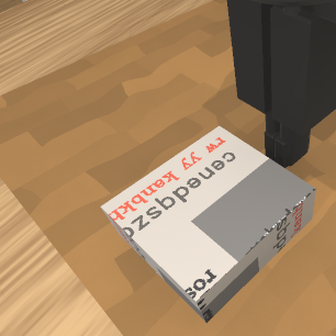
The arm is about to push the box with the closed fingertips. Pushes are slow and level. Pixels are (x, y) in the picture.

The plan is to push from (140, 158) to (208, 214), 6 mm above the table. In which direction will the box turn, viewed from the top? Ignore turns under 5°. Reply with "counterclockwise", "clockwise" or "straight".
straight

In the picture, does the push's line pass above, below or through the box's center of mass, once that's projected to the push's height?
Through it

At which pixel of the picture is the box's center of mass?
(213, 213)
